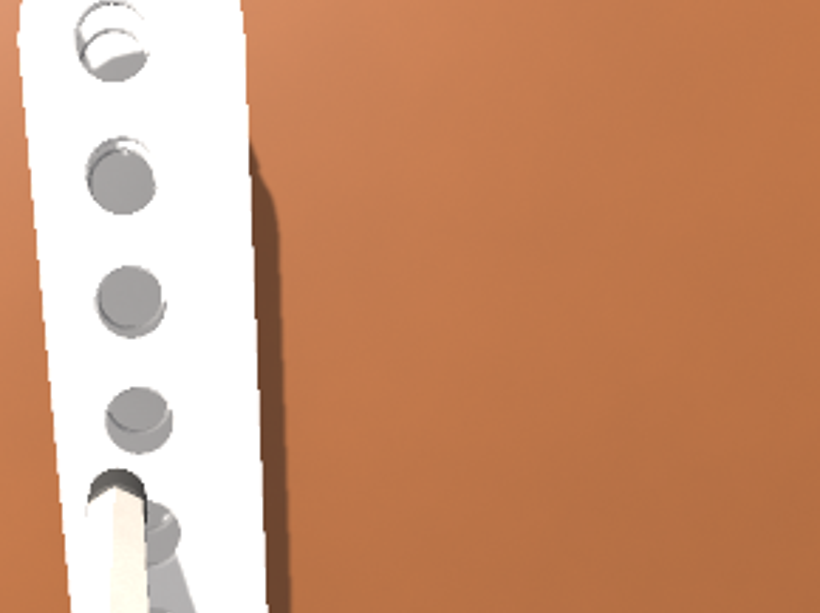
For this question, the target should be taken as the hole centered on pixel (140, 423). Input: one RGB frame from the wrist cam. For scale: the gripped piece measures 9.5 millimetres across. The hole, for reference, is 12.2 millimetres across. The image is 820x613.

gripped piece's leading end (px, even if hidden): (117, 494)
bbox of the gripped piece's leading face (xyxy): [94, 472, 140, 515]
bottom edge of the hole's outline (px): (140, 456)
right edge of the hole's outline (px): (174, 423)
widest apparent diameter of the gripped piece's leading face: 46 px
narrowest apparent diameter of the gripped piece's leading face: 43 px
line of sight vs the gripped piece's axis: 18°
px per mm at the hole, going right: 5.6
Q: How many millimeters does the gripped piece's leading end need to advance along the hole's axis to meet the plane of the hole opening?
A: Can't tell exactly from nearly end-on: about 7 to 25 mm. A look from the side would settle it.
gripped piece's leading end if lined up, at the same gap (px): (142, 443)
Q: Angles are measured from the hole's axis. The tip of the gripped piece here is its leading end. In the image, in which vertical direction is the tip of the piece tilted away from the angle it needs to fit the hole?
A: Up
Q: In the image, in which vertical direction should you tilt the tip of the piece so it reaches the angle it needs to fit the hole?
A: Down
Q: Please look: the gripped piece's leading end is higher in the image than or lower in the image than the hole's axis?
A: lower
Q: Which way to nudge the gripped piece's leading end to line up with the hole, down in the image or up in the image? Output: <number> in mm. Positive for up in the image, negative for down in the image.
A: 8.6
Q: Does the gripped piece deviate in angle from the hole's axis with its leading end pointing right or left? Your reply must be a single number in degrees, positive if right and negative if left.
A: 0
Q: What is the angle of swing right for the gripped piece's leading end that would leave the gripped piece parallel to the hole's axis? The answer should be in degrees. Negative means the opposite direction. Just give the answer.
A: 0
